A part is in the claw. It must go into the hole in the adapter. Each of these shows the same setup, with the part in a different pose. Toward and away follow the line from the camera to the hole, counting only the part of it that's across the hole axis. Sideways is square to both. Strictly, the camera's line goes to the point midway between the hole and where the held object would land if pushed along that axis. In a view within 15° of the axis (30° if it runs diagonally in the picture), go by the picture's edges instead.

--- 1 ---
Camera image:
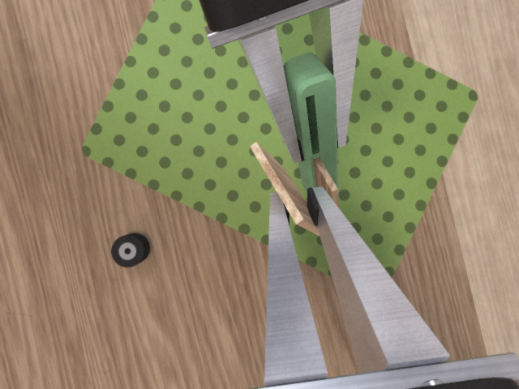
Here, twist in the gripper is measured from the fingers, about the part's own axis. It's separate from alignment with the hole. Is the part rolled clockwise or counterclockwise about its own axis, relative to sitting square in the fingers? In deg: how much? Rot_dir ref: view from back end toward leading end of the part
Counterclockwise, 26 deg

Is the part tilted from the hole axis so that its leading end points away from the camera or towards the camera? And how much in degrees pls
Towards, 15 deg

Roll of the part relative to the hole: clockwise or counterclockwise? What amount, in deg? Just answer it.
Counterclockwise, 19 deg

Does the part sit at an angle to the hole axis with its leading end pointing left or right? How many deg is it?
Left, 6 deg

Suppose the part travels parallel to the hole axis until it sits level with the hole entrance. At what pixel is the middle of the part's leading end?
(265, 148)

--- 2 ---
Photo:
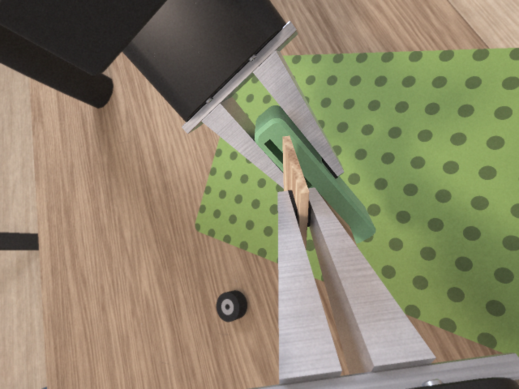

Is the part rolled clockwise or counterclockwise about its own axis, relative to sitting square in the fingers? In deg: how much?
0 deg

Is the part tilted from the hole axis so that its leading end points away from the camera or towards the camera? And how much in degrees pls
Towards, 9 deg

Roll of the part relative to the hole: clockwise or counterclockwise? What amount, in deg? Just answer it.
Clockwise, 37 deg

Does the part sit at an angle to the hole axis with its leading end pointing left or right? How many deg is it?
Left, 5 deg

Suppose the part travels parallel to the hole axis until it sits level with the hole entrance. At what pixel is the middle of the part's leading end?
(285, 161)

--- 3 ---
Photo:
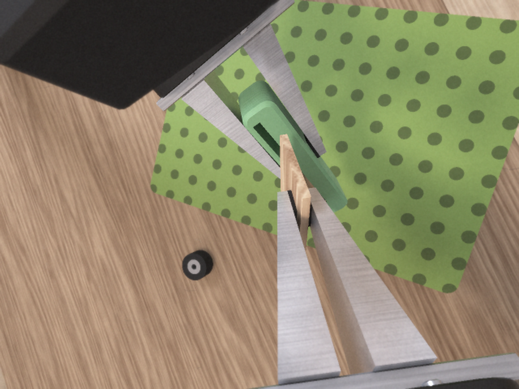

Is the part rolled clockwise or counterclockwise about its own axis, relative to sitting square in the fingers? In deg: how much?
0 deg

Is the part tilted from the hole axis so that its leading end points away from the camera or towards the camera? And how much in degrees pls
0 deg

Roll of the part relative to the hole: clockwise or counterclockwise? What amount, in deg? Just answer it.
Clockwise, 31 deg

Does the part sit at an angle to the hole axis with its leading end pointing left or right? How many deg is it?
0 deg

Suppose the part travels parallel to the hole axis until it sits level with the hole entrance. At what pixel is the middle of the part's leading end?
(279, 152)

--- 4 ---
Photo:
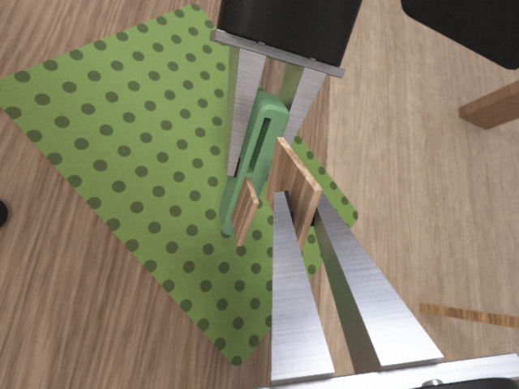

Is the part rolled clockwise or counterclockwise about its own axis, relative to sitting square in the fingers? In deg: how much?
Clockwise, 12 deg

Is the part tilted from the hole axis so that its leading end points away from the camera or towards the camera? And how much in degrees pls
Towards, 3 deg

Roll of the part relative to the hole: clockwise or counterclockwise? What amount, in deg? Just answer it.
Counterclockwise, 10 deg

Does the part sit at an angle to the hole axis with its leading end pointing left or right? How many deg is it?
Left, 4 deg

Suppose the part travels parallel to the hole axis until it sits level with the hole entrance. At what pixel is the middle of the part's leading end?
(261, 143)

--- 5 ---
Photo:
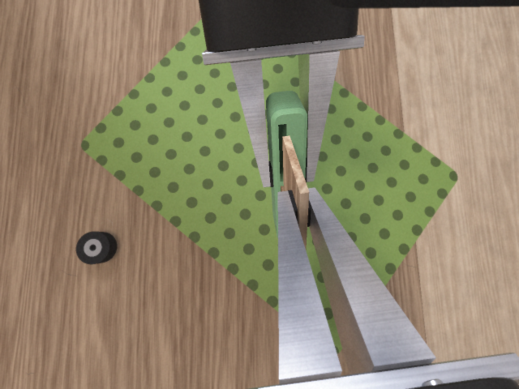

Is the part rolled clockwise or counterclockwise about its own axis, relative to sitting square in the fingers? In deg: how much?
0 deg

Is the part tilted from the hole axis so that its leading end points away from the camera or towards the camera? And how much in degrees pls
0 deg

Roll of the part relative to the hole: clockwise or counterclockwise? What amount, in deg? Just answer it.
0 deg

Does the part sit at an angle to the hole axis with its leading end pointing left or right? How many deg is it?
0 deg

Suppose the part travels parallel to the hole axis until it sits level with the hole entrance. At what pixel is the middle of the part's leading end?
(283, 155)

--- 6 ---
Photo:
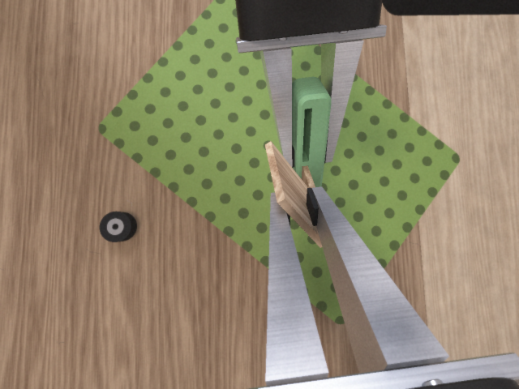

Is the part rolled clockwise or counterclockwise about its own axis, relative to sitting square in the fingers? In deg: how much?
Counterclockwise, 31 deg

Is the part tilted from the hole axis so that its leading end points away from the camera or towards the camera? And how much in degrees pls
Away, 3 deg

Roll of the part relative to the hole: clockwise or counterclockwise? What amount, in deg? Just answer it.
Counterclockwise, 31 deg

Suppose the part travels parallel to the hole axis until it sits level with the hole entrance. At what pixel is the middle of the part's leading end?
(279, 136)

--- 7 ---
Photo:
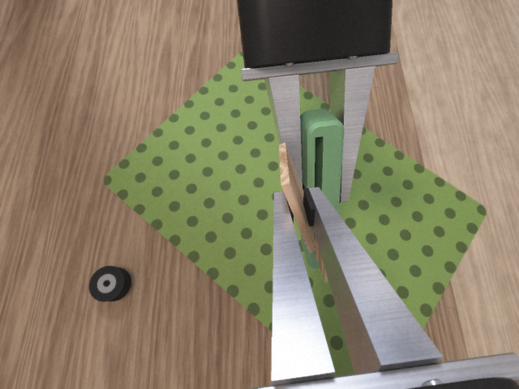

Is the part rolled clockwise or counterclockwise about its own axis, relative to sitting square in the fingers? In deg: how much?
Counterclockwise, 17 deg

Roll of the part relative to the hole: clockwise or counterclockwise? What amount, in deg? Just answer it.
Counterclockwise, 17 deg

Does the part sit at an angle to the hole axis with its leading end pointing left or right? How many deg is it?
Right, 6 deg

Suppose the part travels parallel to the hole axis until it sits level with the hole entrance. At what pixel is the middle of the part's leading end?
(293, 172)

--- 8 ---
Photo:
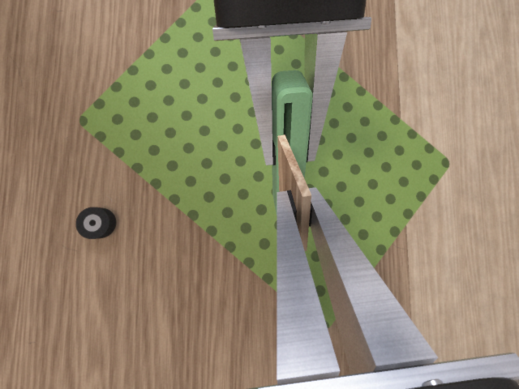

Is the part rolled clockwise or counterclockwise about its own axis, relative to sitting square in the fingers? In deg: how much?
0 deg

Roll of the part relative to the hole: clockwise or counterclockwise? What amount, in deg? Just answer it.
Counterclockwise, 2 deg

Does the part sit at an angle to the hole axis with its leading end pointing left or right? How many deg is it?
Left, 4 deg

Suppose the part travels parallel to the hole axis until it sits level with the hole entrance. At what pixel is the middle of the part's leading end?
(275, 139)
